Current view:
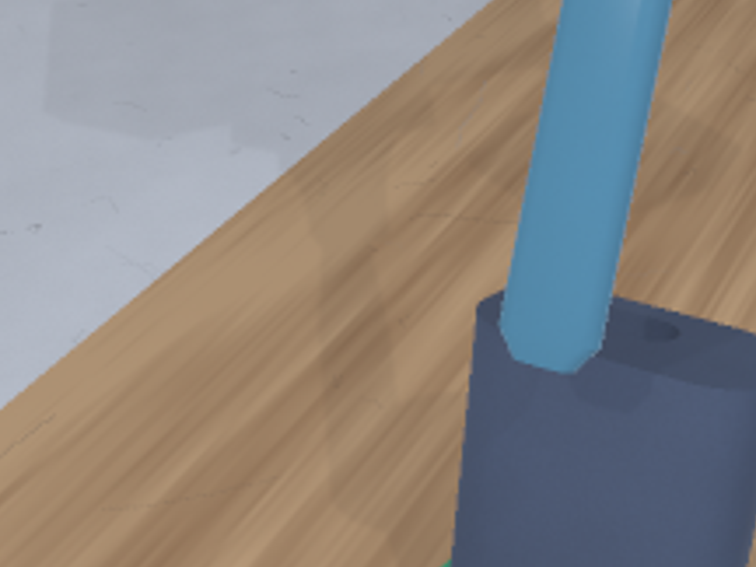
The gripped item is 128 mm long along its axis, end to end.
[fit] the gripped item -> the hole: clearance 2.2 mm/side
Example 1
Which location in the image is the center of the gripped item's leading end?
(543, 365)
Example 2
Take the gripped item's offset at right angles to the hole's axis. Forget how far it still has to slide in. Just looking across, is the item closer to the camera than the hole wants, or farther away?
closer
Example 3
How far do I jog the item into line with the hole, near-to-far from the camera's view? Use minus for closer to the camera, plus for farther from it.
+29 mm
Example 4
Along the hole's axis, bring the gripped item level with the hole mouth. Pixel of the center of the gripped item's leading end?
(541, 384)
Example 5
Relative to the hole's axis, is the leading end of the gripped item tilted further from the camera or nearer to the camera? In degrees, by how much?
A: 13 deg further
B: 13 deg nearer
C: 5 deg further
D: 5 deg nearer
B
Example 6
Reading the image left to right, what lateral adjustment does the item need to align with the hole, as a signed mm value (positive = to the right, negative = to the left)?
+11 mm
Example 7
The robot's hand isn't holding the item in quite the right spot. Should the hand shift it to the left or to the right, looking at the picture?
It should shift it to the right.
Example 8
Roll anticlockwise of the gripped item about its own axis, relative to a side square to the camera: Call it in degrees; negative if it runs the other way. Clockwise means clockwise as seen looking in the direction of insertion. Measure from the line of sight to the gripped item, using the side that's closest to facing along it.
-24
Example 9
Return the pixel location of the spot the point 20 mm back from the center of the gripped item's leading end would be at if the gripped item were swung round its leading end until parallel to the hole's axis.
(561, 221)
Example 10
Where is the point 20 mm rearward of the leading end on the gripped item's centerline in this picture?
(573, 218)
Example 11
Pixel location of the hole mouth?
(623, 322)
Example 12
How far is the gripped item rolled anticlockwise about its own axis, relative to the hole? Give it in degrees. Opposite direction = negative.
-2
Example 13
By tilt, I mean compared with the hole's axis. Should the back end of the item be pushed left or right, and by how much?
Left, 4°
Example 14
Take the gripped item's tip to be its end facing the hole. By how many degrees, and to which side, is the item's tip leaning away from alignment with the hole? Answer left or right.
4 degrees, left
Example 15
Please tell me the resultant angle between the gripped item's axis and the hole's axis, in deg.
13
